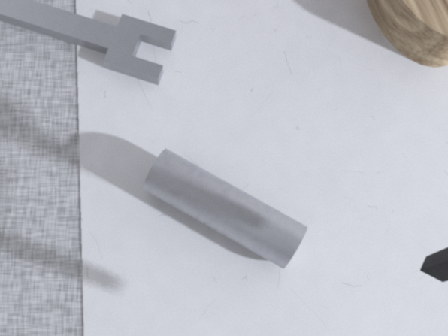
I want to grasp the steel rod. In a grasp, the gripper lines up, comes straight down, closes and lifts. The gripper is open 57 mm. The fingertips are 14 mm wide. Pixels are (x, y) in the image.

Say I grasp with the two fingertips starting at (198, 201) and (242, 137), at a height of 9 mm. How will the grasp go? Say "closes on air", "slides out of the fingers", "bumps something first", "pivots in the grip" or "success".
bumps something first
